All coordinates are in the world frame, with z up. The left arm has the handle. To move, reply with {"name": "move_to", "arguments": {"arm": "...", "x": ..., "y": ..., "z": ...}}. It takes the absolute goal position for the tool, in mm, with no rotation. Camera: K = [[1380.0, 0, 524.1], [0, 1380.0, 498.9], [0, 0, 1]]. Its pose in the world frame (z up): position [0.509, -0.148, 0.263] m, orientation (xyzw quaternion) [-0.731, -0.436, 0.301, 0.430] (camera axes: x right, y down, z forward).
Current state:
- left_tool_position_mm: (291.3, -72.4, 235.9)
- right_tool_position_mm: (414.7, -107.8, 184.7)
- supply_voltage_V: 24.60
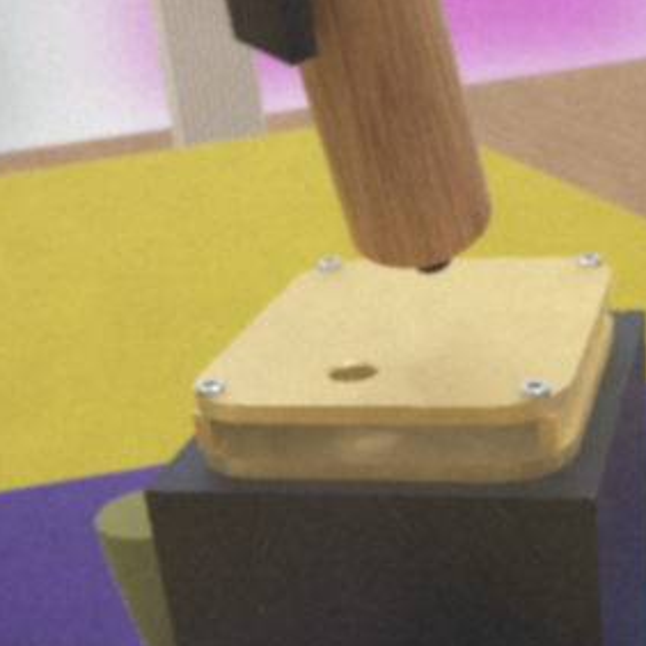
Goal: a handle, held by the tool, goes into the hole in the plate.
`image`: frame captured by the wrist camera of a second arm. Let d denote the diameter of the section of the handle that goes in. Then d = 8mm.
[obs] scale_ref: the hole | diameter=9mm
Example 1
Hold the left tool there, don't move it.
{"name": "move_to", "arguments": {"arm": "left", "x": 291.3, "y": -72.4, "z": 235.9}}

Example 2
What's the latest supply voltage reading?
24.60 V
